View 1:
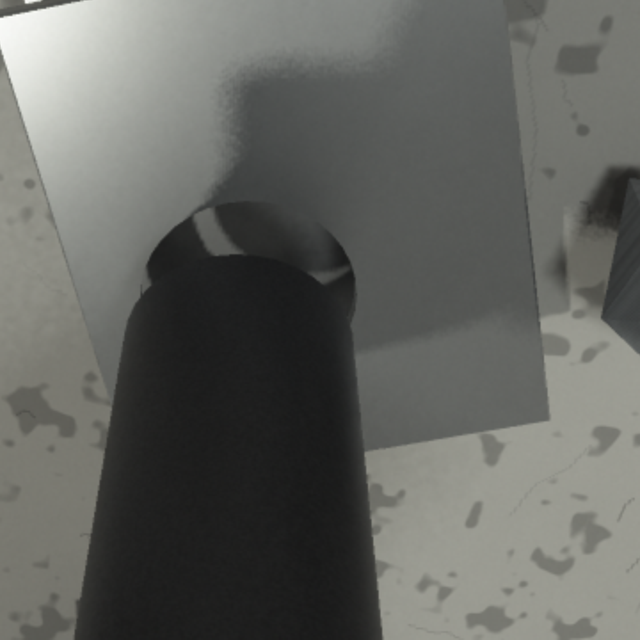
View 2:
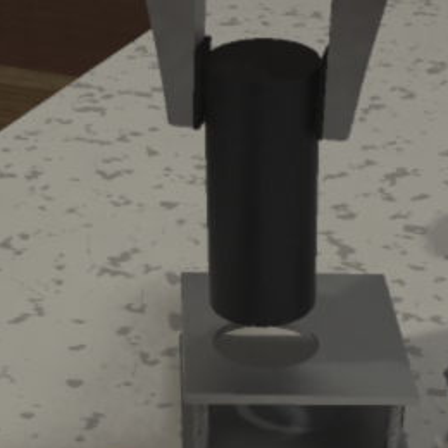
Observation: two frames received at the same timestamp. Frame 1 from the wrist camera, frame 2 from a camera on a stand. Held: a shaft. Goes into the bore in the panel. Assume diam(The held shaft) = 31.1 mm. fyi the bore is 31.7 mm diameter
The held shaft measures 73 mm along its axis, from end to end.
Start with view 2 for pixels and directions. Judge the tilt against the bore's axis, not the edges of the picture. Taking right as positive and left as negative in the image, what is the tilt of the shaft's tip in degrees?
2°

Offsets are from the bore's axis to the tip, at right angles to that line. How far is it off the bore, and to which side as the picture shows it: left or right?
2 mm to the left

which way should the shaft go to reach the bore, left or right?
right

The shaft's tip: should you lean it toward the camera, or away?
toward

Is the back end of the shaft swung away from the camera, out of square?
No
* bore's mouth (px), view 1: x=248, y=298
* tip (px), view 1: x=238, y=349
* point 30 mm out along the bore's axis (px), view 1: x=252, y=423
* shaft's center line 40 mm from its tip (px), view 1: x=230, y=584
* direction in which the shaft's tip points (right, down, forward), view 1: [0.03, -0.53, 0.84]
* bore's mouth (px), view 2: x=265, y=342
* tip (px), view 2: x=262, y=298
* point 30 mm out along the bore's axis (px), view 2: x=270, y=249
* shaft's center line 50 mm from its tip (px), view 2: x=262, y=141
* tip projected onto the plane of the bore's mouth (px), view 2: x=260, y=341
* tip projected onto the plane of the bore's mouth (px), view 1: x=237, y=296

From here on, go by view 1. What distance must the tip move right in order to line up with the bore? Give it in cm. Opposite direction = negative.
0.2
